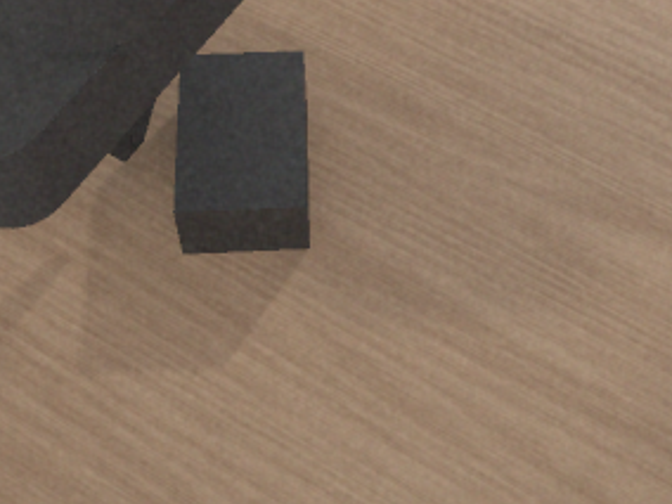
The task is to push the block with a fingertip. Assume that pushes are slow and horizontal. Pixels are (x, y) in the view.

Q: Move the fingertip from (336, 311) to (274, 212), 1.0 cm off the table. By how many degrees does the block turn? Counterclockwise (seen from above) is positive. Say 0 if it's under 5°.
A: 0
